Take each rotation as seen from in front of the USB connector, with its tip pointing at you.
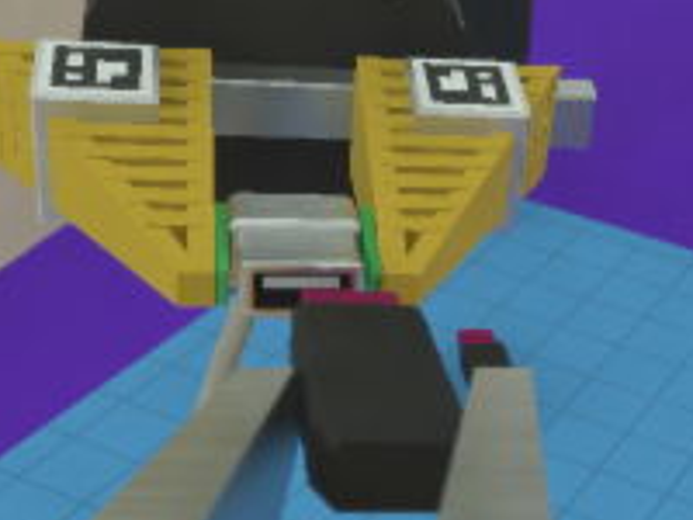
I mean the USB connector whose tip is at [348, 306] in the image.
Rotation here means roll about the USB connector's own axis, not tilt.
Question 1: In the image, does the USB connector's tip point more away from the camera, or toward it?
away

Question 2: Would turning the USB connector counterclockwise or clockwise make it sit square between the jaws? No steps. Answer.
clockwise

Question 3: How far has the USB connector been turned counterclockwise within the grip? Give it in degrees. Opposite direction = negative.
7
